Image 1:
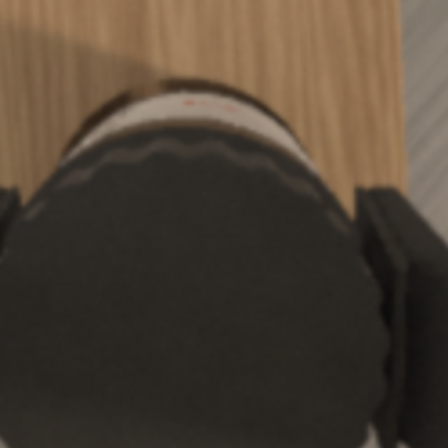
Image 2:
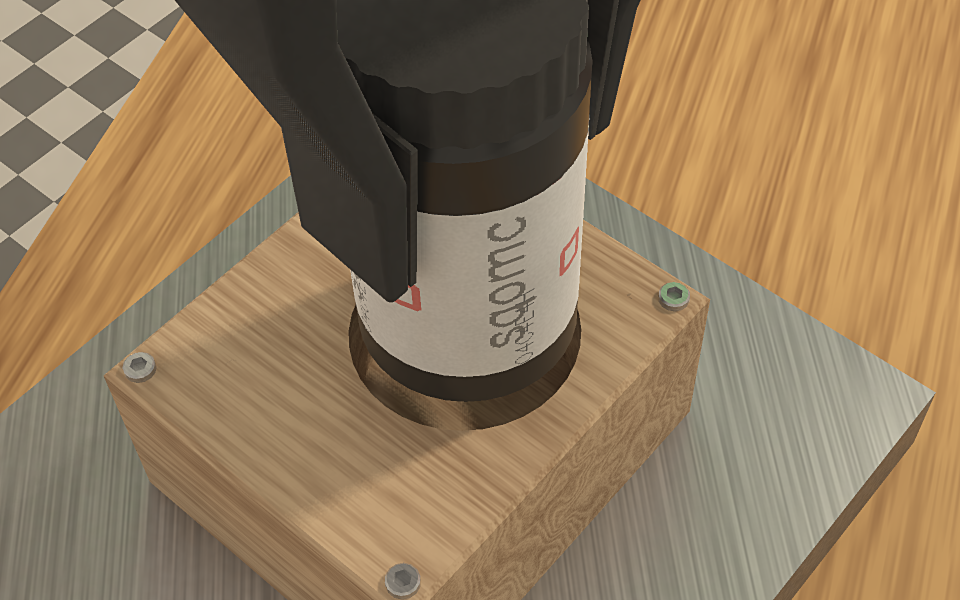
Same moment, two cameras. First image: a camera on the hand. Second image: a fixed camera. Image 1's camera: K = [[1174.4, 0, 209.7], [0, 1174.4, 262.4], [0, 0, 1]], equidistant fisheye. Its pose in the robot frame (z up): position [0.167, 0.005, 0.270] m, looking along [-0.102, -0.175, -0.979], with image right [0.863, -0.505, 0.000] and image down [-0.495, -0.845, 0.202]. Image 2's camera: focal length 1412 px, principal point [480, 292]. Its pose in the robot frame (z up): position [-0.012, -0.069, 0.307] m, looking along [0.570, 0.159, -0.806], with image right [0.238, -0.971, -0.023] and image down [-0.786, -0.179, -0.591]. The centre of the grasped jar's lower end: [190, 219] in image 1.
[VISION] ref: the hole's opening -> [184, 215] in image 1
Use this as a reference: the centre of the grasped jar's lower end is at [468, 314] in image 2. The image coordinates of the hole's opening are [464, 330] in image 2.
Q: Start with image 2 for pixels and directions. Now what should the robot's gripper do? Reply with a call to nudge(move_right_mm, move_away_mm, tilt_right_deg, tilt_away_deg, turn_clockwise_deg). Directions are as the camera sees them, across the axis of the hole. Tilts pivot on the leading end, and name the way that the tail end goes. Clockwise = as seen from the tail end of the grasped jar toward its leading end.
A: nudge(-0.8, -0.8, 0, 0, 0)
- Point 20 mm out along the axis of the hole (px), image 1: [181, 235]
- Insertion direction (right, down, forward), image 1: [0.00, -0.20, 0.98]
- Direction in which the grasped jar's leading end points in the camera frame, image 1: [0.00, -0.20, 0.98]
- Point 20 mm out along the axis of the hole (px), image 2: [461, 271]
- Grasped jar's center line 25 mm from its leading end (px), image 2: [464, 237]
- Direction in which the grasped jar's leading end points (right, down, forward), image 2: [0.02, 0.59, 0.80]
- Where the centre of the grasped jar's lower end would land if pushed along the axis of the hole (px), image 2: [468, 326]
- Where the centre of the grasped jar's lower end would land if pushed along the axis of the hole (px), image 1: [191, 214]

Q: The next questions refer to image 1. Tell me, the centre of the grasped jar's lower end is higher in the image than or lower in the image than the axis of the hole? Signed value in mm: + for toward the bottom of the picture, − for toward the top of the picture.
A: 0.0
